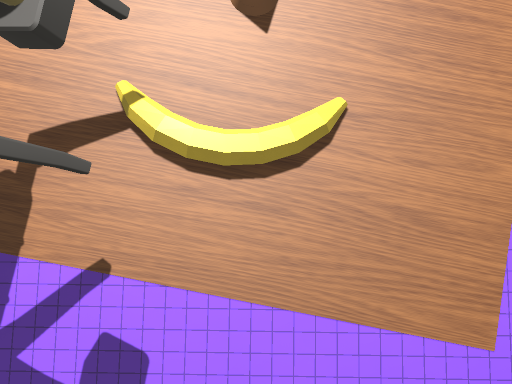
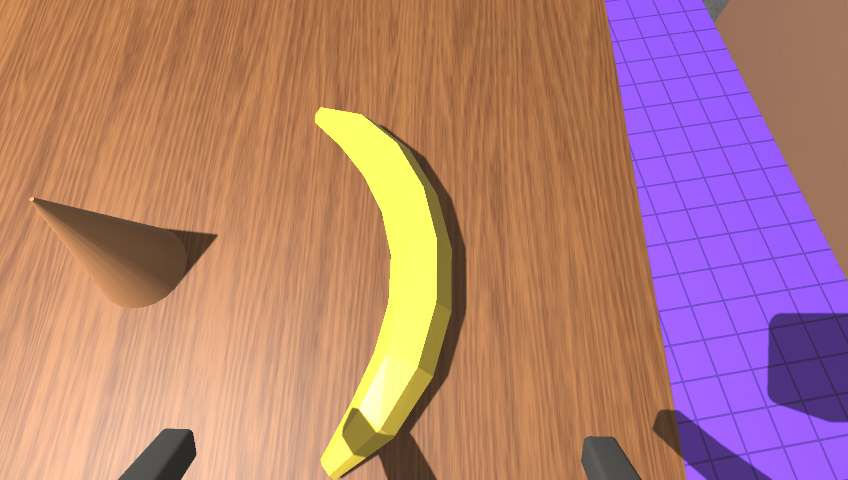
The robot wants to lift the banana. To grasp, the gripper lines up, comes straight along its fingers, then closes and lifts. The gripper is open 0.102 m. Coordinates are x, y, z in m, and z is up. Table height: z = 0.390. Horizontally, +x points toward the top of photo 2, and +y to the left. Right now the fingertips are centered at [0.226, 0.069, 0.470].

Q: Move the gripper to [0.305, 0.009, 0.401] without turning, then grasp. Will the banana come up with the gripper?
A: No
